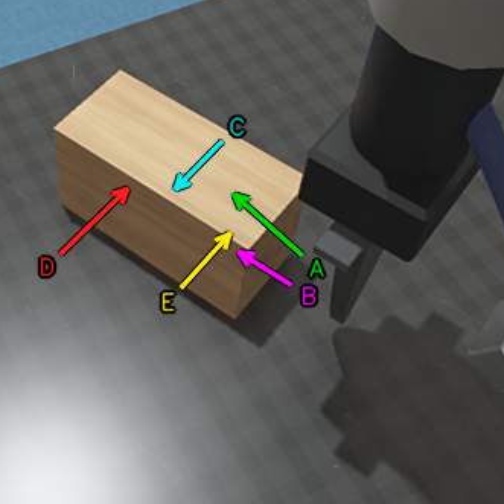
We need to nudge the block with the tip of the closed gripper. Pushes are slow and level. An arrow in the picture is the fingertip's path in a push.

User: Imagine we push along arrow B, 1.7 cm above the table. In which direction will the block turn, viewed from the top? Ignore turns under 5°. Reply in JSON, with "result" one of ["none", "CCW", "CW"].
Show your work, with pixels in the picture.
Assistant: The push goes from (290, 284) to (240, 252).
In the picture, it goes mostly left.
The center of mass is at (176, 192). Projected to the push's height, it's at (174, 212).
The push's line passes through the center of mass.
Pushing left, through the center of mass, slides it with almost no turn.
Answer: {"result": "none"}
